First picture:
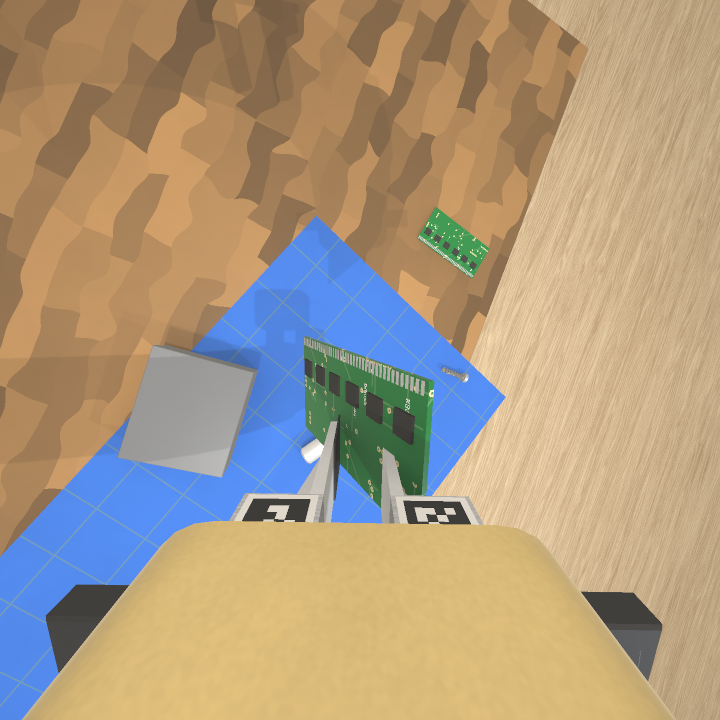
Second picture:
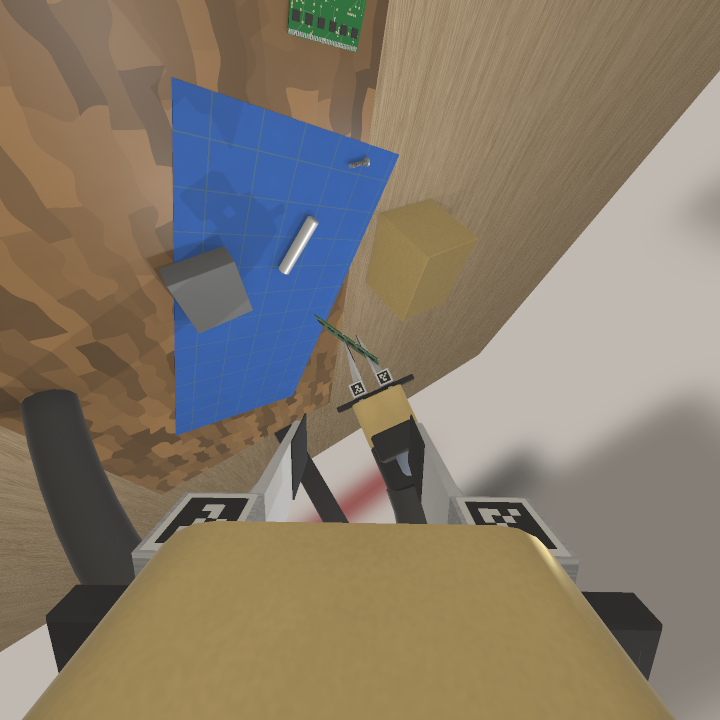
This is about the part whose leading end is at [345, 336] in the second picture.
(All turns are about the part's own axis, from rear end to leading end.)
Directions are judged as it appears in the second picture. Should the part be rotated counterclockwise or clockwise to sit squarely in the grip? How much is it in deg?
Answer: 30° clockwise

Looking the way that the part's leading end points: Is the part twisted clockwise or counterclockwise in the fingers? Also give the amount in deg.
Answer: 30° clockwise

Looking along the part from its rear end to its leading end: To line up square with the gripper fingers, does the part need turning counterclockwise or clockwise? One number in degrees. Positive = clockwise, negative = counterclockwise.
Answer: -30
